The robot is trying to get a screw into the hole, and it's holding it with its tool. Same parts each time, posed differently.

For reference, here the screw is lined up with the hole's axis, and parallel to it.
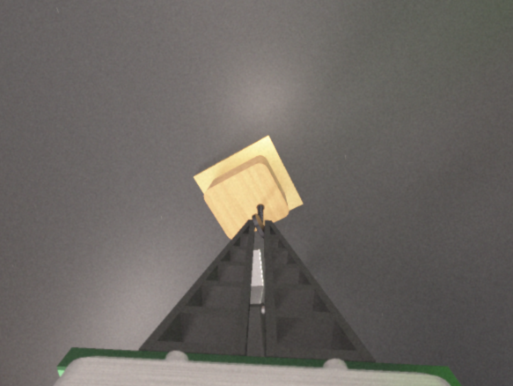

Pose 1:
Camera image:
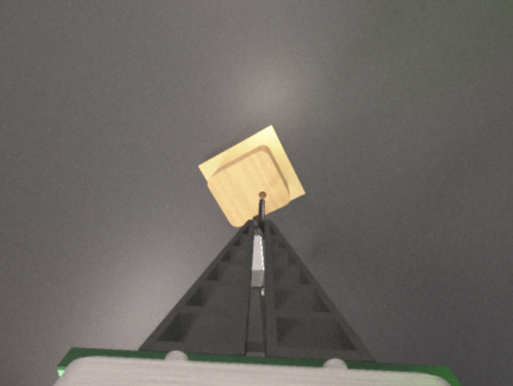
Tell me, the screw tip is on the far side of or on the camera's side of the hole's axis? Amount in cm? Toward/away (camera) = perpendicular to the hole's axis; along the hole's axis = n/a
0.1 cm to the far side
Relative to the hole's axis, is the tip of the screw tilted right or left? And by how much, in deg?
2° left
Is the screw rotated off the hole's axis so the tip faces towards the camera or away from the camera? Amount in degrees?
11° towards
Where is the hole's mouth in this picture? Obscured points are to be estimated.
(262, 195)
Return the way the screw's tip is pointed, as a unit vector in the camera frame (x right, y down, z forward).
[0.06, -0.53, 0.85]
